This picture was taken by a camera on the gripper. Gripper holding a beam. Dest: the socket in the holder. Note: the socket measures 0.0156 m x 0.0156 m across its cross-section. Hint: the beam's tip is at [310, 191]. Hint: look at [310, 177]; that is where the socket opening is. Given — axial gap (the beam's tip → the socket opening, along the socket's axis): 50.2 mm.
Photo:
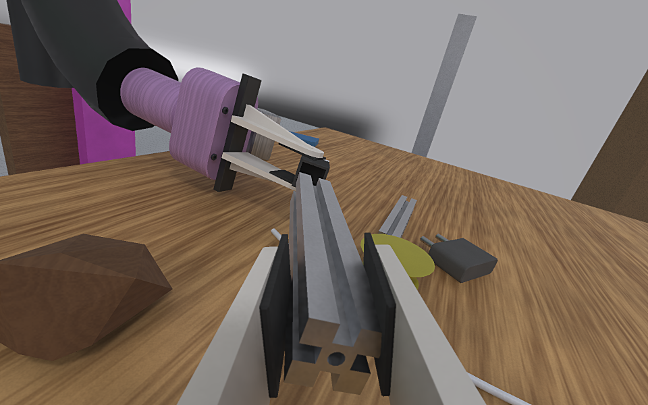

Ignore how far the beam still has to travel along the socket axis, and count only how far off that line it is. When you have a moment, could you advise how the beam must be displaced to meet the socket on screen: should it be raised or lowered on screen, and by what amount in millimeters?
Lowered, 5.2 mm

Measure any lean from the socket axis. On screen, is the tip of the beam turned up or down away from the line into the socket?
up

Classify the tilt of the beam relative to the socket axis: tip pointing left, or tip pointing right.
Left

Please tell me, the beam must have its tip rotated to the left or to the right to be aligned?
To the right.

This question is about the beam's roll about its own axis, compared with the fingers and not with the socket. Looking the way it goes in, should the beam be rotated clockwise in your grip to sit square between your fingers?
No

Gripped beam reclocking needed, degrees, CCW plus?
+20°
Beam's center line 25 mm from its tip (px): [313, 210]
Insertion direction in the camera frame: [0.00, -0.33, 0.94]
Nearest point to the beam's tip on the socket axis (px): [306, 201]
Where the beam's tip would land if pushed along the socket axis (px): [313, 169]
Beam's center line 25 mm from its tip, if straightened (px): [307, 209]
